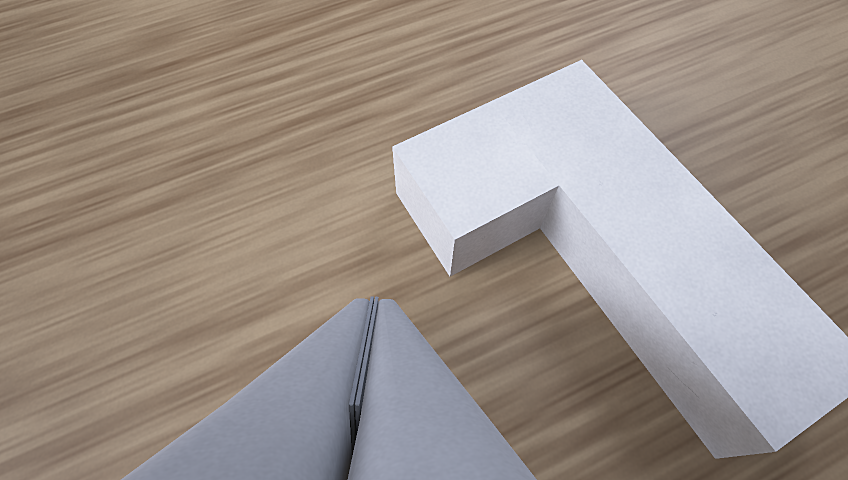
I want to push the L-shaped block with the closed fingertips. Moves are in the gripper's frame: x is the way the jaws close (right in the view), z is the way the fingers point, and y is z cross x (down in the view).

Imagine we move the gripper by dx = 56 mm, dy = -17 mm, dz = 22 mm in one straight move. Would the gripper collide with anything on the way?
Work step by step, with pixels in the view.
Path of the gripper's tip: [375, 326] to [633, 211]
Height above the table: 15 mm to 15 mm
After 45 mm, a finger hits the L-shaped block at [589, 220].
Answer: Yes

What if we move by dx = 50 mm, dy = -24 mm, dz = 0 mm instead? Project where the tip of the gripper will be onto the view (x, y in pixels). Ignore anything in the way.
[647, 221]

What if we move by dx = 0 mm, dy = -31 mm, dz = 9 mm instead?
[376, 164]

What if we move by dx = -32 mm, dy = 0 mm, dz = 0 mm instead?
[215, 323]

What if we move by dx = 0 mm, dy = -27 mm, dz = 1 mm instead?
[372, 198]
